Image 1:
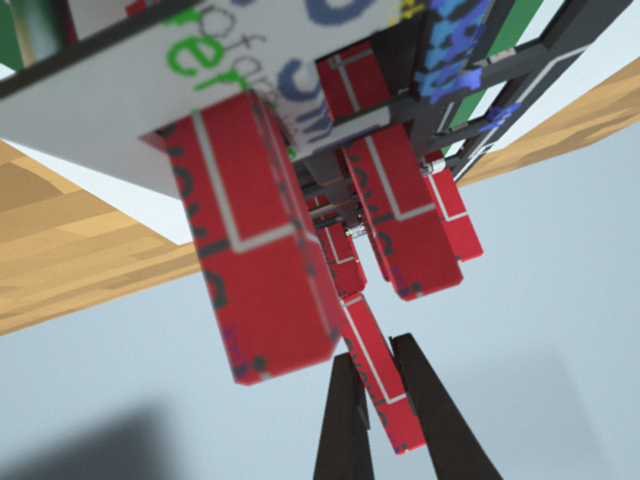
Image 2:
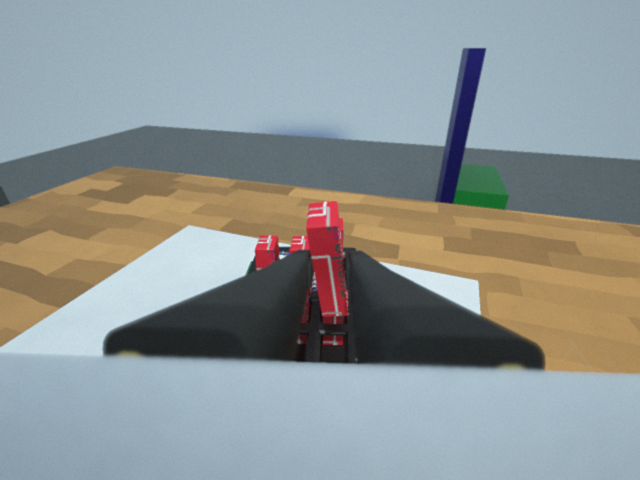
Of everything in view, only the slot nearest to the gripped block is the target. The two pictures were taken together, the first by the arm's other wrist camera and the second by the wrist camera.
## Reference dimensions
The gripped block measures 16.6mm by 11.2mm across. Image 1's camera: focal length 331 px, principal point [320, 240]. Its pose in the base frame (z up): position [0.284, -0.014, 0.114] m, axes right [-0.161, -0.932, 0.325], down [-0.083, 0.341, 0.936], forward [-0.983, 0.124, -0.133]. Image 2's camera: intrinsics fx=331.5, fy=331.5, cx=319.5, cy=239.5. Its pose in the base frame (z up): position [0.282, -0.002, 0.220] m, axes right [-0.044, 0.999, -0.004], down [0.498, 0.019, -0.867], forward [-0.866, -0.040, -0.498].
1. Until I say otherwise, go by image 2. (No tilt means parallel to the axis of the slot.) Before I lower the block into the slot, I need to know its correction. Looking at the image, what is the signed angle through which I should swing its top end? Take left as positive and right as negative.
-7°
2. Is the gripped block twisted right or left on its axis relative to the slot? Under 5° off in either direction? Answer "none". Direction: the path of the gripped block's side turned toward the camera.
none
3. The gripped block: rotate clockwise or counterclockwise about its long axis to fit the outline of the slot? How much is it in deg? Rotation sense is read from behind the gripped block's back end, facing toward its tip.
0°
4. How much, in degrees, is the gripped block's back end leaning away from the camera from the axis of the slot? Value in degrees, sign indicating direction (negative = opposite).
-7
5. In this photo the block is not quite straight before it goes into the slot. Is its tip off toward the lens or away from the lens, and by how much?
Away from the lens, 7°
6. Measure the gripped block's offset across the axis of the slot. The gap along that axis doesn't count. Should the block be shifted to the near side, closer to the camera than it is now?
No
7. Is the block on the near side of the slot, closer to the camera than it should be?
Yes
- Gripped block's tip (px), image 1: [345, 297]
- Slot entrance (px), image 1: [321, 221]
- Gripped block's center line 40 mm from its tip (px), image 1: [399, 411]
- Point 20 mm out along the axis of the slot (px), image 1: [339, 273]
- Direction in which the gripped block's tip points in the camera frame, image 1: [-0.41, -0.87, 0.27]
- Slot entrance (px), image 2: [333, 345]
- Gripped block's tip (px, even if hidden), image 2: [335, 302]
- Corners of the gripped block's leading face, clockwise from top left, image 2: [325, 291], [345, 290], [346, 315], [324, 316]
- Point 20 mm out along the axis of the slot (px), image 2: [333, 315]
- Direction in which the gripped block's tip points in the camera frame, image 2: [0.13, 0.80, 0.59]
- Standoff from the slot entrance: 28.7 mm
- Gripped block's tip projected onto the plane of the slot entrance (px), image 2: [334, 347]
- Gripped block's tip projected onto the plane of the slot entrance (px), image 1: [319, 222]
